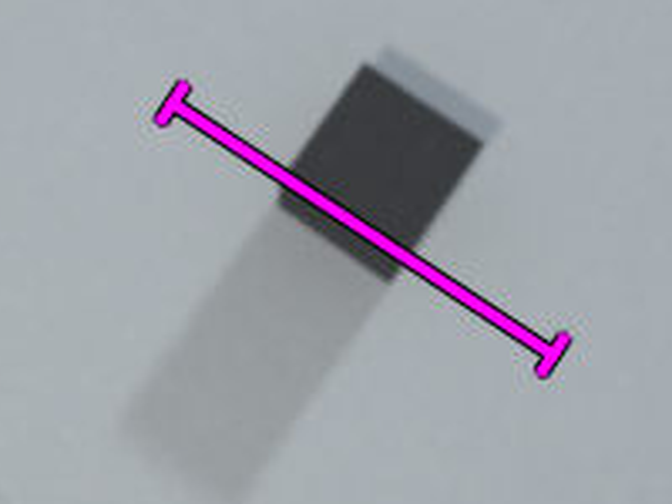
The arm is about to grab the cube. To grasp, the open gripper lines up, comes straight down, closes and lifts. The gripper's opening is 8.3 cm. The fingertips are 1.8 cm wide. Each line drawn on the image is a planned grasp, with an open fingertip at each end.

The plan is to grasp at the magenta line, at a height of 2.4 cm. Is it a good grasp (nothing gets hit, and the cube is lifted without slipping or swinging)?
Yes
